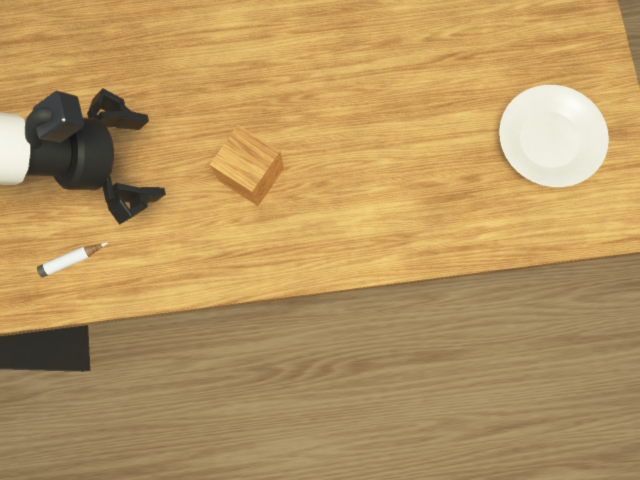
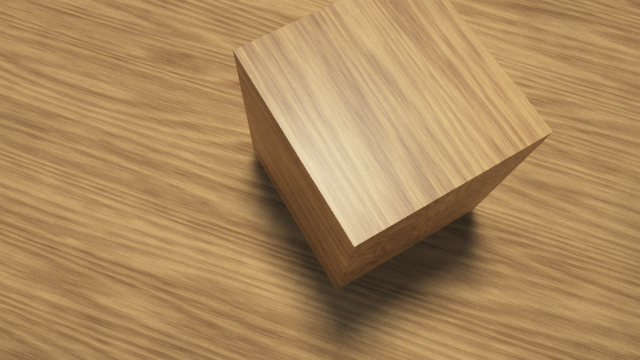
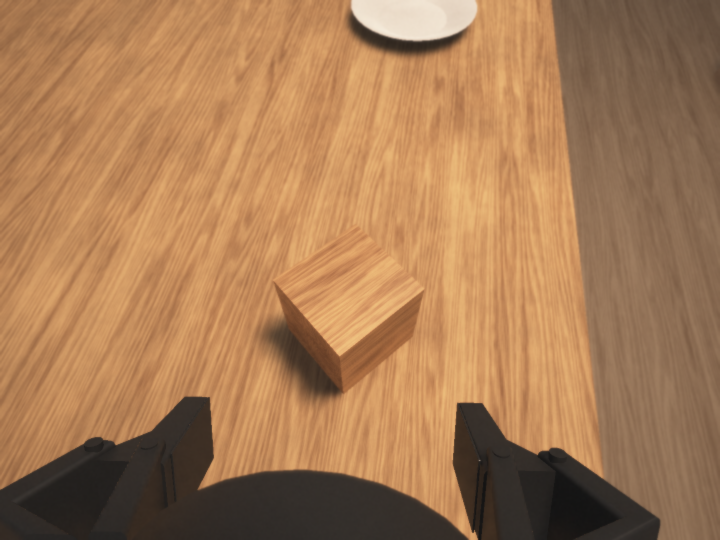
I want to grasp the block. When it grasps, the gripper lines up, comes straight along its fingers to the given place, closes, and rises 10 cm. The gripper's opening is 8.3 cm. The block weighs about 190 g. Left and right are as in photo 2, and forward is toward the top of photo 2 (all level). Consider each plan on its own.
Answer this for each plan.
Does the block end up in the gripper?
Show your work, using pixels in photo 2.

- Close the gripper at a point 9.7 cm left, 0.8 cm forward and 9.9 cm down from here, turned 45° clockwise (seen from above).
Open fingertips: (279, 231) and (492, 95)
Their height above the table: 5.1 cm
Way in: clear.
The fingers overlap it by 3.1 cm from their tips.
Width at the pads: 6.6 cm
Once gripped, the pads press on it head-on.
Weight: about 190 g
Center of mass: (373, 143)
The pads can hold that.
Answer: Yes.

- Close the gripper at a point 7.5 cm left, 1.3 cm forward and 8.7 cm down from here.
Open fingertips: (457, 265) and (484, 14)
Their height above the table: 6.3 cm
Way in: clear.
The fingers overlap it by 2.0 cm from their tips.
They meet a corner or a slope.
That's too steep for friction to hold.
Answer: No.

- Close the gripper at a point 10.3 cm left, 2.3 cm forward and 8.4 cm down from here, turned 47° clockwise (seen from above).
Open fingertips: (254, 160) and (487, 31)
Their height above the table: 6.6 cm
Way in: clear.
The fingers overlap it by 2.1 cm from their tips.
Width at the pads: 6.5 cm
Once gripped, the pads press on it head-on.
Weight: about 190 g
Center of mass: (373, 143)
The pads can hold that.
Answer: Yes.
